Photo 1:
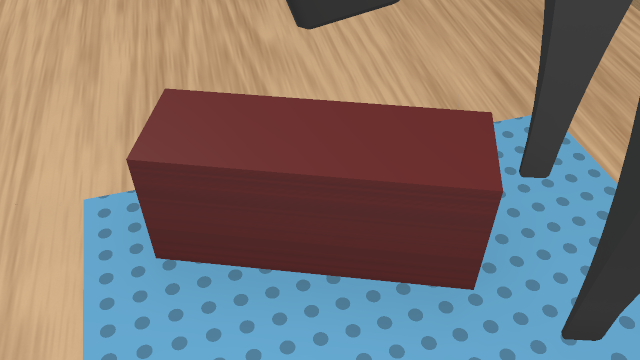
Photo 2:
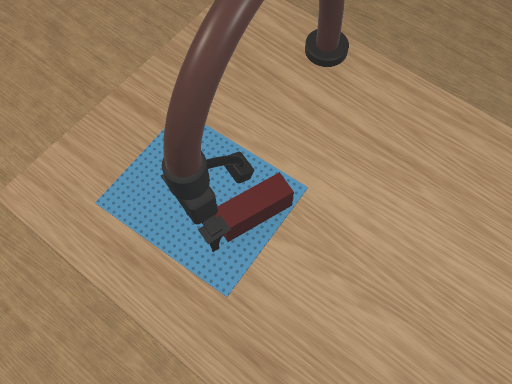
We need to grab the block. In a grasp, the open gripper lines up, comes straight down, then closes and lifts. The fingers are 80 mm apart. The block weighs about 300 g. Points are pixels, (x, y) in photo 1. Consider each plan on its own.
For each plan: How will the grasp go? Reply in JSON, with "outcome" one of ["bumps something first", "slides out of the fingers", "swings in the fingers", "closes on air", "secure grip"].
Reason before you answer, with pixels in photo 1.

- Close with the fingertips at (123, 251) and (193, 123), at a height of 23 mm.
Way in: clear.
The fingers overlap it by 33 mm from their tips.
Width at the pads: 44 mm
Once gripped, the pads press on it head-on.
Weight: about 300 g
Center of mass: (317, 188), 66 mm horizontally from the middle of where it's gripped
The pads can hold that.
Answer: {"outcome": "secure grip"}

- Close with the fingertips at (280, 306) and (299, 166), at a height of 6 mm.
Way in: clear.
The fingers overlap it by 50 mm from their tips.
Width at the pads: 44 mm
Once gripped, the pads press on it head-on.
Weight: about 300 g
Center of mass: (317, 188), 12 mm horizontally from the middle of where it's gripped
The pads can hold that.
Answer: {"outcome": "secure grip"}
